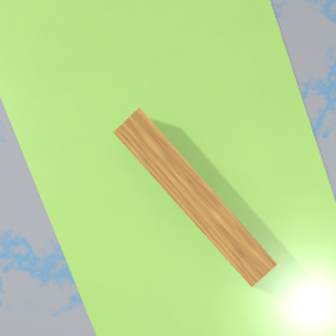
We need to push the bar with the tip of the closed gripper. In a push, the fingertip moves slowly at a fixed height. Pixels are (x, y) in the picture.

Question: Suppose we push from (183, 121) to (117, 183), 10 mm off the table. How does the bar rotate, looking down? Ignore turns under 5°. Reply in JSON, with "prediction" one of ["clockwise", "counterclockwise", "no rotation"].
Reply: {"prediction": "counterclockwise"}
